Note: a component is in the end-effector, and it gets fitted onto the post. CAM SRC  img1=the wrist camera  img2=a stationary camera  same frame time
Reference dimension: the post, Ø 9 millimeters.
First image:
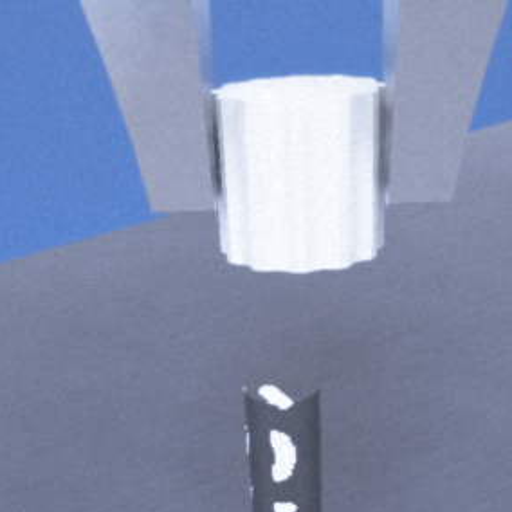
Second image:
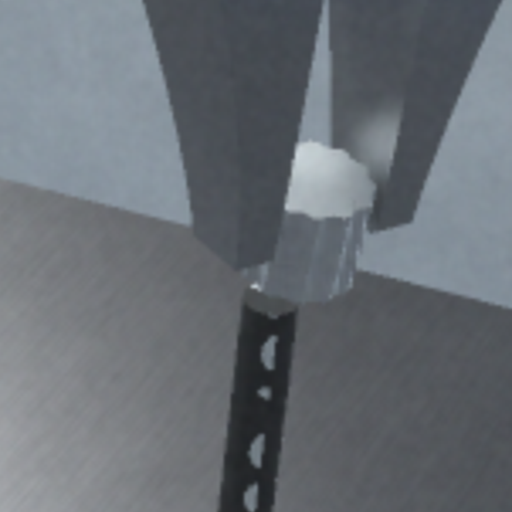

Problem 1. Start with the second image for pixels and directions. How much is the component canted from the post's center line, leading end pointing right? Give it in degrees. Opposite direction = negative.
-5
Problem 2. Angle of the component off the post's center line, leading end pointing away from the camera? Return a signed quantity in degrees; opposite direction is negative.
6
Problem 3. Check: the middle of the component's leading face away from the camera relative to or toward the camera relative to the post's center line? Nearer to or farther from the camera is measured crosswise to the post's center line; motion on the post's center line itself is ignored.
Toward
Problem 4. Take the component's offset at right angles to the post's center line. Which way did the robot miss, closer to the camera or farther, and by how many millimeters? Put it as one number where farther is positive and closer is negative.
-9 mm
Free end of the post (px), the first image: x=281, y=383
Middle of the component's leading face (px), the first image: x=302, y=247
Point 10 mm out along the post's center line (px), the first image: x=278, y=304
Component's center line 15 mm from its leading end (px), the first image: x=298, y=105
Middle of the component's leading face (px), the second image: x=295, y=264
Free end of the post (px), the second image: x=271, y=298
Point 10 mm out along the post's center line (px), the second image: x=277, y=245
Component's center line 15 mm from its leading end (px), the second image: x=312, y=188
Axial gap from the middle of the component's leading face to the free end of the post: 13 mm
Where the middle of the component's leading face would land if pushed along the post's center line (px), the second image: x=286, y=331
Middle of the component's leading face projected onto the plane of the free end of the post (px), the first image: x=304, y=346
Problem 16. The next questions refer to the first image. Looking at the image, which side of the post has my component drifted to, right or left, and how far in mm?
Right, 3 mm
